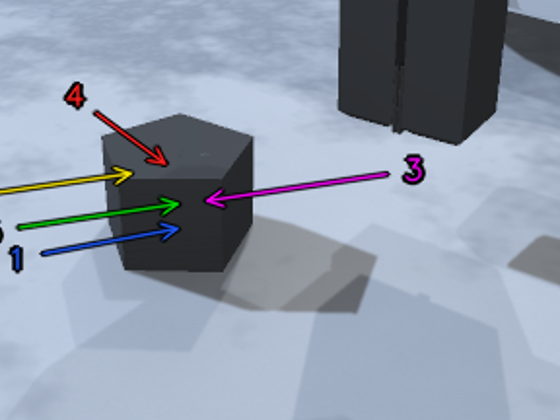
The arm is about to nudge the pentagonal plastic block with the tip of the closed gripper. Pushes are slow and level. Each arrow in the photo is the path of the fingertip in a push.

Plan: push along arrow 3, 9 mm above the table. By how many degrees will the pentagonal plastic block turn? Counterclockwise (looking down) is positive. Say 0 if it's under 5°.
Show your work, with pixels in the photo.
The push goes from [386, 174] to [207, 200].
In the photo, it goes mostly left.
The center of mass is at [176, 192]. Projected to the push's height, it's at [176, 205].
The push's line passes through the center of mass.
Pushing left, through the center of mass, slides it with almost no turn.
Answer: 0
